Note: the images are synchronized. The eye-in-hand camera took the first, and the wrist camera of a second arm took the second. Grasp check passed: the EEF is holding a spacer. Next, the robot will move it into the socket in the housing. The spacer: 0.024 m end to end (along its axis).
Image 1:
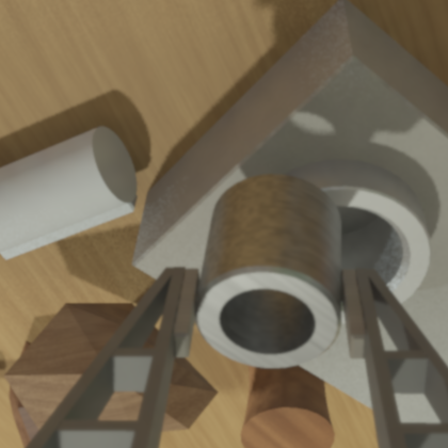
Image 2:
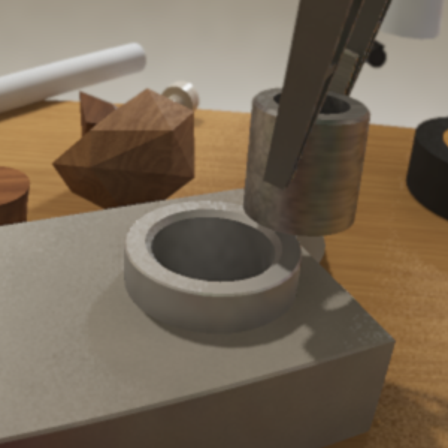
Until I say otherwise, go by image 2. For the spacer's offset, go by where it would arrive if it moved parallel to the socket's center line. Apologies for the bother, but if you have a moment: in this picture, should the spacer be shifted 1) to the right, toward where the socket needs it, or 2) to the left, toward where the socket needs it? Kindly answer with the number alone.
2

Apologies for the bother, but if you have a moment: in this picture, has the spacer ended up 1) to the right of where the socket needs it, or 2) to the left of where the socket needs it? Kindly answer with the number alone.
1

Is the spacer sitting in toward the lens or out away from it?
out

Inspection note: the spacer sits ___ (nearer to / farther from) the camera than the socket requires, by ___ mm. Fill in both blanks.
Farther from, 7.8 mm

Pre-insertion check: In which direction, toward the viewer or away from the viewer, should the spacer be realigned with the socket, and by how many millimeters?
Toward the viewer, 7.8 mm

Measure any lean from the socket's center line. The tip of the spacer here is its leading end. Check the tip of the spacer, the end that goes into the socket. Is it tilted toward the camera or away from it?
Toward the camera

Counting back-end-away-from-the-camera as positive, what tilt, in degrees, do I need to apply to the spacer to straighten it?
-4 degrees

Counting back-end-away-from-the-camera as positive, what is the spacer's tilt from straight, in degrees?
4 degrees
